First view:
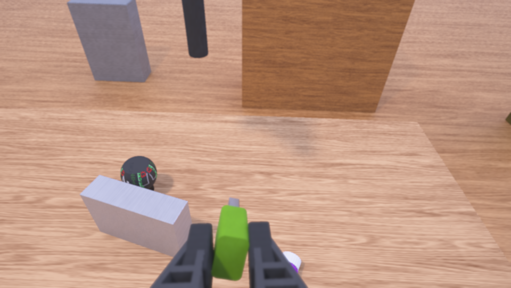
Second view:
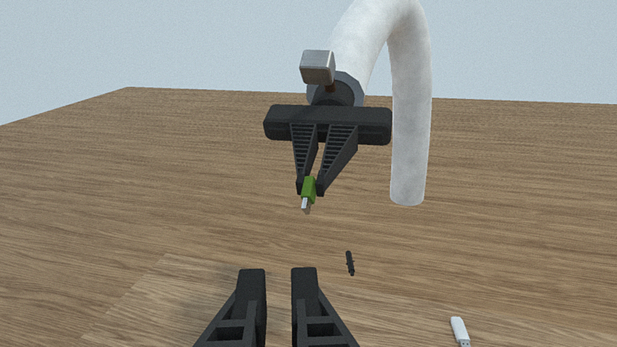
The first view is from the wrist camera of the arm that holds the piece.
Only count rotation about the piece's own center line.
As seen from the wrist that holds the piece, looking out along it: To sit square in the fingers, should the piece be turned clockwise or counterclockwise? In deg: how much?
13° counterclockwise

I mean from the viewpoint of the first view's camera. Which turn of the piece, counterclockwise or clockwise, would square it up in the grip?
counterclockwise

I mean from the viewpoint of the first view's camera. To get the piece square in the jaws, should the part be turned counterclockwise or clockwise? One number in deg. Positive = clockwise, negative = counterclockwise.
-13
